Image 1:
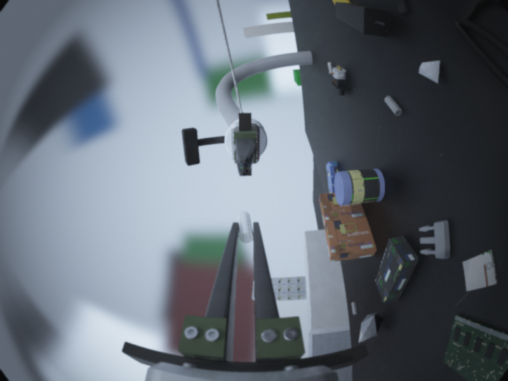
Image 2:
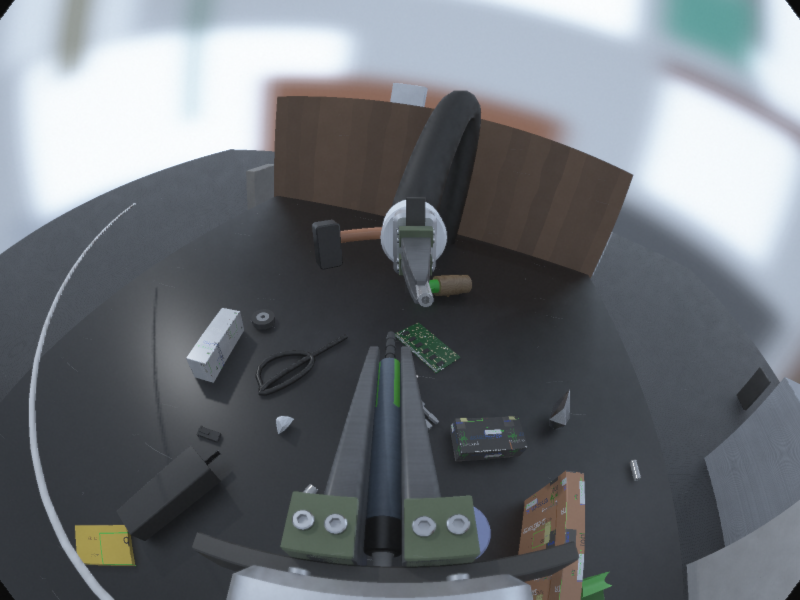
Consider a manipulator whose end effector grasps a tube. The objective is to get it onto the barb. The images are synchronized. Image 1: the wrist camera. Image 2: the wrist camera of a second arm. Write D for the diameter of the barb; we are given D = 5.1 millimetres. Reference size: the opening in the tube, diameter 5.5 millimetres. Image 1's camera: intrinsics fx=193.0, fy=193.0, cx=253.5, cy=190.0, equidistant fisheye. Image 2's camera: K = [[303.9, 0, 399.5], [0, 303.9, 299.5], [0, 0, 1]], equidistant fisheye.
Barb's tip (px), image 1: [244, 174]
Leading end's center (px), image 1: [243, 216]
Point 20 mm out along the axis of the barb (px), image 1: [243, 182]
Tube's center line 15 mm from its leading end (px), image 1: [245, 227]
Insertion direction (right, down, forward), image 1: [-0.01, -0.45, 0.89]
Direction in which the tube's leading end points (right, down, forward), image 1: [-0.12, -0.44, 0.89]
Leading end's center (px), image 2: [425, 300]
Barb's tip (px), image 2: [391, 334]
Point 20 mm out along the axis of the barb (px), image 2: [391, 315]
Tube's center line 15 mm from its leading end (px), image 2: [423, 292]
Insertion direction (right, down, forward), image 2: [0.00, 0.47, -0.88]
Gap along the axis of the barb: 3.96 cm
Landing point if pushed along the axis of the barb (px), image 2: [431, 334]
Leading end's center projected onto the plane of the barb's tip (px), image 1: [245, 194]
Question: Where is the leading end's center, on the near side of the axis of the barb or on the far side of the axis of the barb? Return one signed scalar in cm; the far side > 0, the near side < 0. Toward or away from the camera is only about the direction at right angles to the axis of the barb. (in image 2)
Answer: 0.16
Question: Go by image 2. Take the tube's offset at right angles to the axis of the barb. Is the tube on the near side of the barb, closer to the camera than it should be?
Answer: No
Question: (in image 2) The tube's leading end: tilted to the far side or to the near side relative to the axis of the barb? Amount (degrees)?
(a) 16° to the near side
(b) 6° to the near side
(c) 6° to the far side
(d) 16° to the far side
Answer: b
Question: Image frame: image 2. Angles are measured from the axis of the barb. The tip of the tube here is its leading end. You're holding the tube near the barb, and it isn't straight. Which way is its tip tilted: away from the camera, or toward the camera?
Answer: toward
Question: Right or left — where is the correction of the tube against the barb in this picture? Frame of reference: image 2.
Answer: Left
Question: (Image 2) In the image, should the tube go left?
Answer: Yes
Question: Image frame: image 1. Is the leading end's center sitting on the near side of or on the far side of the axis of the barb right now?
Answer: Far side
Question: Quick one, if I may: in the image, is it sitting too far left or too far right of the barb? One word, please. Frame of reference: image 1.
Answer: right
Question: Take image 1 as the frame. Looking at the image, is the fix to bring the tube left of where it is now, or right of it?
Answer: The fix is to bring it left.
